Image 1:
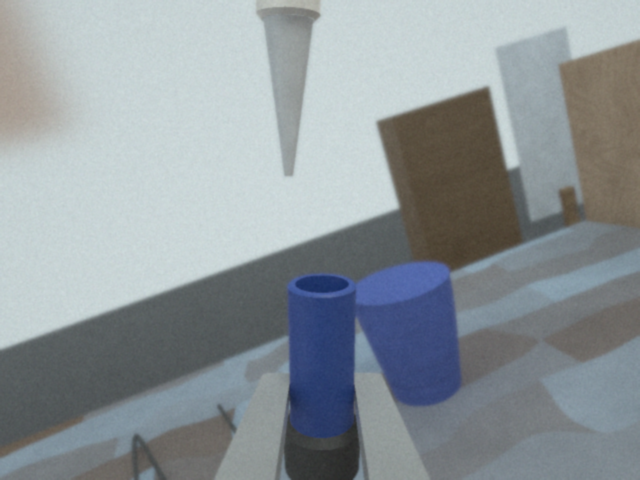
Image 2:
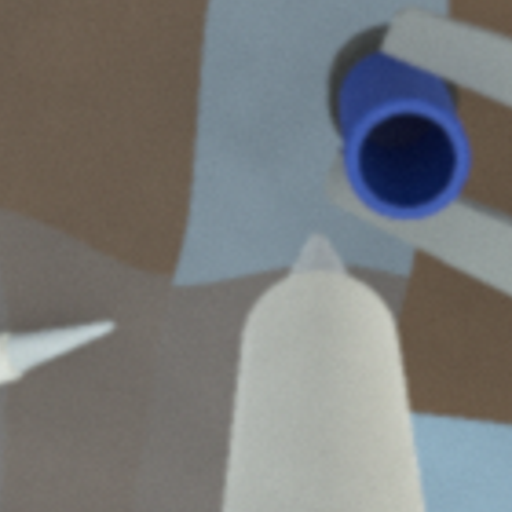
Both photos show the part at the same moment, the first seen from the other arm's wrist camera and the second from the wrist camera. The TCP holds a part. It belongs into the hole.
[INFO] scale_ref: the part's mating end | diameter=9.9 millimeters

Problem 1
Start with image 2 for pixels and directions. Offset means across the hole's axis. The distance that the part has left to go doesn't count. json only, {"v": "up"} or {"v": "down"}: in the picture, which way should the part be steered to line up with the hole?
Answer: {"v": "up"}
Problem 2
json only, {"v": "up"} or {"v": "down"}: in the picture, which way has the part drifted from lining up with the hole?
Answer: {"v": "down"}
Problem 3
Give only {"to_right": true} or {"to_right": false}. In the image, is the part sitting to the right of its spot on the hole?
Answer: {"to_right": false}
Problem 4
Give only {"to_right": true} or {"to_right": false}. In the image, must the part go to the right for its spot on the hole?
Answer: {"to_right": true}
